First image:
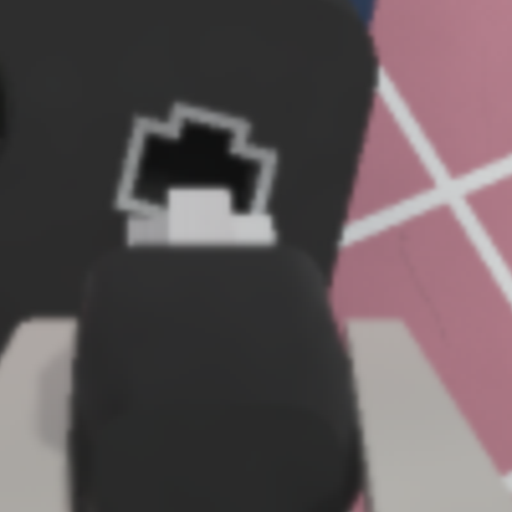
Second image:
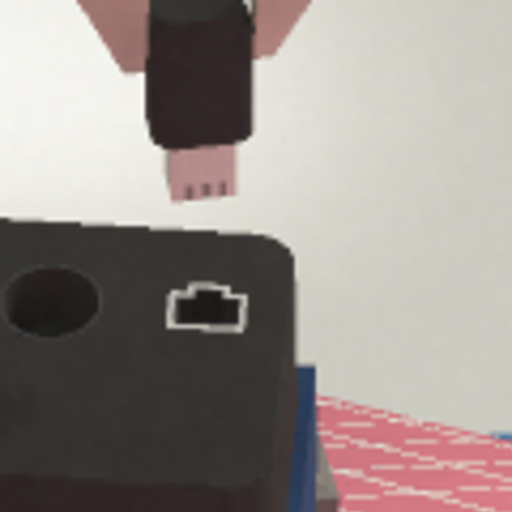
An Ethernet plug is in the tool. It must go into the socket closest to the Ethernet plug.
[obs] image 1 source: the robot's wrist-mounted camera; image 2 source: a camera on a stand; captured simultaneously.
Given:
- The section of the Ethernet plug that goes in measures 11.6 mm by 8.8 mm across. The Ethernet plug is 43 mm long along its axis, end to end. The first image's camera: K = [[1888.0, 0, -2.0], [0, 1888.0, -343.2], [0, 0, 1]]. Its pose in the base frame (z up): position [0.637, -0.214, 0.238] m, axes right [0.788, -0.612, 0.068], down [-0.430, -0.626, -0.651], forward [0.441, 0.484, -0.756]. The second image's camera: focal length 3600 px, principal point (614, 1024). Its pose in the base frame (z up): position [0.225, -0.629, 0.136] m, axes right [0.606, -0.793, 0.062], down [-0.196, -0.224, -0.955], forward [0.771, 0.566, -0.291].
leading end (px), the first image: (200, 255)
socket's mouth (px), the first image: (196, 179)
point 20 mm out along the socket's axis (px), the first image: (197, 233)
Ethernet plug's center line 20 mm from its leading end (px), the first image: (207, 343)
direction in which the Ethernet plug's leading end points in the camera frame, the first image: [0.08, -0.01, 1.00]
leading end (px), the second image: (200, 186)
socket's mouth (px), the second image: (206, 311)
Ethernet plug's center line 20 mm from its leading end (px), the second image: (199, 103)
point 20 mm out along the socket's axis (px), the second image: (202, 231)
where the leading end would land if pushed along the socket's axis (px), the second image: (207, 308)
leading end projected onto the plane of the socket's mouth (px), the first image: (198, 171)

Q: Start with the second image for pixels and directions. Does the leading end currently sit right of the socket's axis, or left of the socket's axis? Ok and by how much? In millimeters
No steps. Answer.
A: 0 mm

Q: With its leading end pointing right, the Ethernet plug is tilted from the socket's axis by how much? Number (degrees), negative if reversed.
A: -1

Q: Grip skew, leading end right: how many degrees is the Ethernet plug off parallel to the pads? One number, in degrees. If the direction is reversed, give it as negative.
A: -1

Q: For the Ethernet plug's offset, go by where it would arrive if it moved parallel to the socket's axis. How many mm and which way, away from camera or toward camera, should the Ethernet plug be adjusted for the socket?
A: 1 mm toward the camera.

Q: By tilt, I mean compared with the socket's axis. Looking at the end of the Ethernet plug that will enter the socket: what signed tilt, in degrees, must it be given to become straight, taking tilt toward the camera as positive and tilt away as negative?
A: 2°

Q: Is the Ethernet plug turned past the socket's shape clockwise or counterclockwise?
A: counterclockwise

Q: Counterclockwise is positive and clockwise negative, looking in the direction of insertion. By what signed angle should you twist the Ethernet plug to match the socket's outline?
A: -15°
